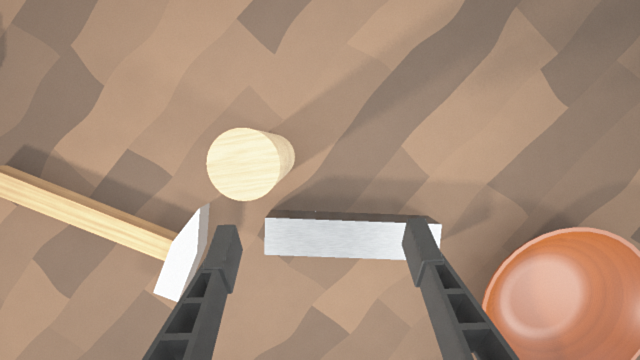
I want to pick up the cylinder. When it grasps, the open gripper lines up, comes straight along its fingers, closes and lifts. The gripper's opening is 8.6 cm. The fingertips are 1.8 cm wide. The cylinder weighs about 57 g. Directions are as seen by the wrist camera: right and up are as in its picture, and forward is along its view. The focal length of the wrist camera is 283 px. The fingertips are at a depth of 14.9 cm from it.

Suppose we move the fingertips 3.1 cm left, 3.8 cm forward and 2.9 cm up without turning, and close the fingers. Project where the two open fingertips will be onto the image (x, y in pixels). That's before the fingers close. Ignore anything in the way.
(208, 181) and (339, 177)

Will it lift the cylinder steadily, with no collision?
Yes
